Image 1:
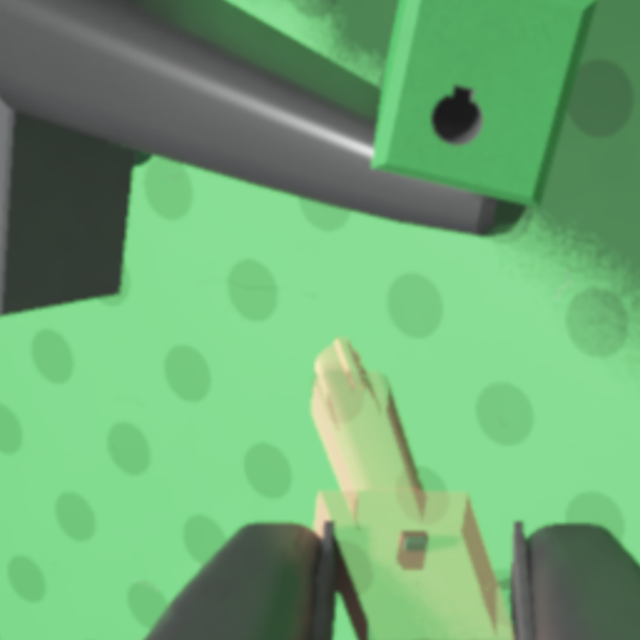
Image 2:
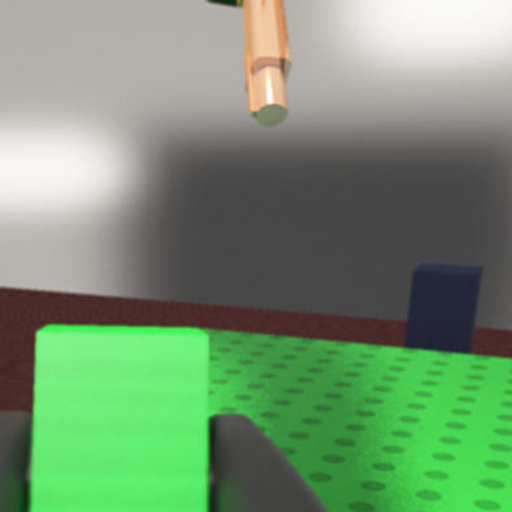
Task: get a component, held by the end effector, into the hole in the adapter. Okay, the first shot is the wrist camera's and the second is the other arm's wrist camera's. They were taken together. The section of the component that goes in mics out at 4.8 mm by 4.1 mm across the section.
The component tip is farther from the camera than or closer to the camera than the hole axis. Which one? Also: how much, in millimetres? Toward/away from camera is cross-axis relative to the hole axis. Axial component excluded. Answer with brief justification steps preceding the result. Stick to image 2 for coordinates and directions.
Image 2: tip at (271, 115), hole at (149, 341)
Image 1: tip at (338, 363), hole at (456, 119)
Let g be the gap along the axis, d the offset away from image 2's camera, and s the offset to the right in image 2
s ≈ 15.4 mm
In image 2 it looks 28.4 mm out along the axis: 0.96 g - 0.28 d + 0.02 s = 28.4
In image 1 it looks -10.2 mm across the axis (right is positive): 0.95 d - 0.31 s = -10.2
Solving: g = 27.6 mm, d = -5.7 mm
=> 5.7 mm closer
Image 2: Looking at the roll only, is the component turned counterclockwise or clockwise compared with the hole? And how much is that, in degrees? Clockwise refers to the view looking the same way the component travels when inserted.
5° counterclockwise
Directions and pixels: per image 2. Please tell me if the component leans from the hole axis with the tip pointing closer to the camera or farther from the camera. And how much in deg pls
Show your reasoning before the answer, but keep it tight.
Tip at (271, 115)
10 mm back along its center line: (266, 54)
If it were straight, that would be at (270, 41)
The difference has a component of 11.1 px farther from the camera
At about 4.93 px/mm, that's 11.1 / 4.93 = 2.3 mm
Its tail end leans asin(2.3 / 10) = 13° that way, so its tip points closer to the camera
=> 13° closer
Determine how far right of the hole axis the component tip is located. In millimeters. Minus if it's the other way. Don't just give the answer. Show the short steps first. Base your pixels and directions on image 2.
Tip at (271, 115), hole at (149, 341)
Gap along the axis ≈ 27.6 mm
Pushed straight in, it lands at (271, 327)
Its miss has a component of 122.5 px right
Scale that way ≈ 7.93 px/mm
Offset = 122.5 / 7.93 = 15.4 mm
=> 15.4
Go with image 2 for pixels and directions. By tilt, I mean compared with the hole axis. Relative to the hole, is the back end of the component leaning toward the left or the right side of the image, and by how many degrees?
Toward the left side, 2 degrees
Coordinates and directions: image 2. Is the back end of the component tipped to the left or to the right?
left
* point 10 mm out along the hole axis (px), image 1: (456, 153)
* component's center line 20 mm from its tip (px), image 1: (380, 480)
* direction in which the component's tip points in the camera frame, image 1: [-0.22, -0.61, 0.76]
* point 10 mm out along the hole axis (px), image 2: (150, 267)
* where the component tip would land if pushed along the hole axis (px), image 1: (356, 245)
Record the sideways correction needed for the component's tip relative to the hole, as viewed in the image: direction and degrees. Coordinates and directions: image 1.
Right, 13°
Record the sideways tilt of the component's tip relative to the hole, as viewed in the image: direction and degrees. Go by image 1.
Left, 13°
